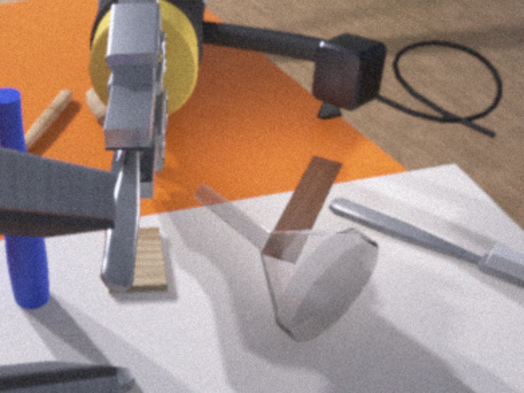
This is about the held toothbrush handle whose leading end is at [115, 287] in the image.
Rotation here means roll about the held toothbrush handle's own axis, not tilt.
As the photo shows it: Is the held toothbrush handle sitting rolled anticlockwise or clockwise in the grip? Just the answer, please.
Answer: clockwise
